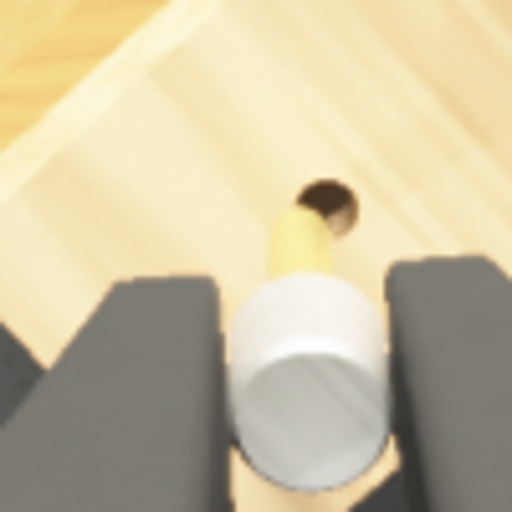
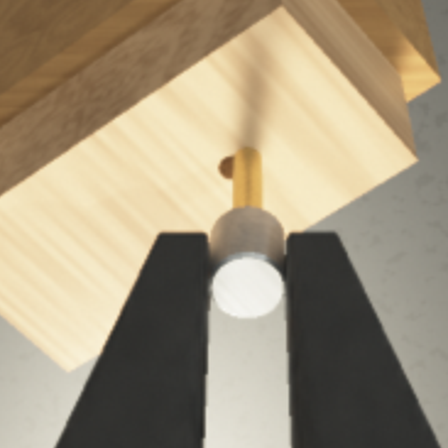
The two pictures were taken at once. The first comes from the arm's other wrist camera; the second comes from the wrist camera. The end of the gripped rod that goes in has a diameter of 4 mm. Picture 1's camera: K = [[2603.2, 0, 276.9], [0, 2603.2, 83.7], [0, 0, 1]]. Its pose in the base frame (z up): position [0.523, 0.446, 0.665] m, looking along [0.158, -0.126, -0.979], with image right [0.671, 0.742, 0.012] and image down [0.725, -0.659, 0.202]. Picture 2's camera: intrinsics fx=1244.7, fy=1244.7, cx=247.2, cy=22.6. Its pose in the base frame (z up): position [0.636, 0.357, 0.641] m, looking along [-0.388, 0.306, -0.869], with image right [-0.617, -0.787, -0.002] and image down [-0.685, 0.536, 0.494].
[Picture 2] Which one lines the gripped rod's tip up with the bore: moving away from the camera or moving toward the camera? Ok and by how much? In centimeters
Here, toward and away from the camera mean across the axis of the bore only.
Away, 0.16 cm

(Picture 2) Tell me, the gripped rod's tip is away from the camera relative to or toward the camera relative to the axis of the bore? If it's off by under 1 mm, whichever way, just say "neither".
Toward

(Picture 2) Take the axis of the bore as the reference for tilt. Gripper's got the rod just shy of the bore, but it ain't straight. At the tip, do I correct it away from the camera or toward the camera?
Toward

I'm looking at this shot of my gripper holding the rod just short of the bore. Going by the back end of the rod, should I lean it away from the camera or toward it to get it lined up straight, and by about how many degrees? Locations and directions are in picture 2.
Away from the camera, 5°
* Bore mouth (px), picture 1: (326, 210)
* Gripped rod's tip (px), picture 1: (298, 237)
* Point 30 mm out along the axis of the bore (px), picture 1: (343, 350)
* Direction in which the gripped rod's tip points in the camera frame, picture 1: [-0.02, -0.29, 0.96]
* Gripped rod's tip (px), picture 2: (247, 159)
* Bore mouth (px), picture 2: (233, 168)
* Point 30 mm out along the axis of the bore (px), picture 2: (230, 321)
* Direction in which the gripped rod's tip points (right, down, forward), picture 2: [0.00, -0.41, 0.91]
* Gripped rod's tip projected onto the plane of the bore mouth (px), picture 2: (247, 158)
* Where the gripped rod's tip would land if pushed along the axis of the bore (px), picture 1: (298, 236)
